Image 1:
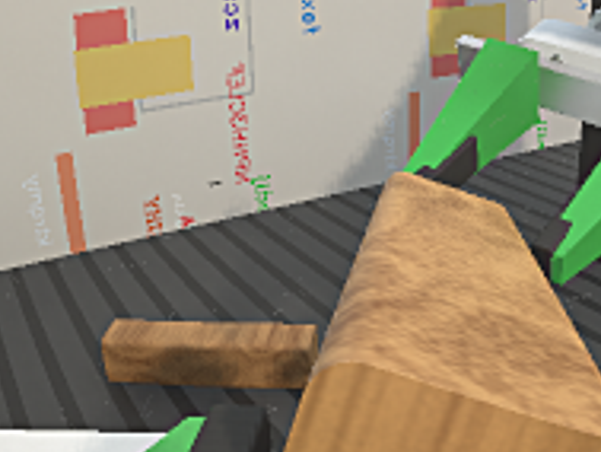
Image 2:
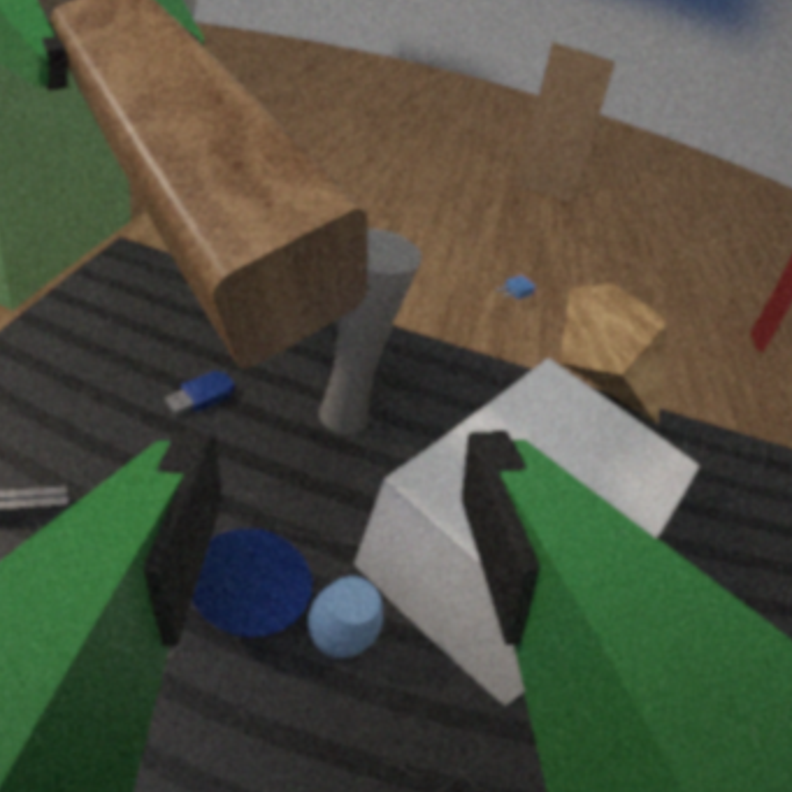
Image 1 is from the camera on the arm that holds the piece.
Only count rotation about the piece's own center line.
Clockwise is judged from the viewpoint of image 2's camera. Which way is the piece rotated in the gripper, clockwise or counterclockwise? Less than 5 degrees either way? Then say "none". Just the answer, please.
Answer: counterclockwise
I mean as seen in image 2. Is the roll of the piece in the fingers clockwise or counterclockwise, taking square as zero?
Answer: counterclockwise
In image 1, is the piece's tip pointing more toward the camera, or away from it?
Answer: away
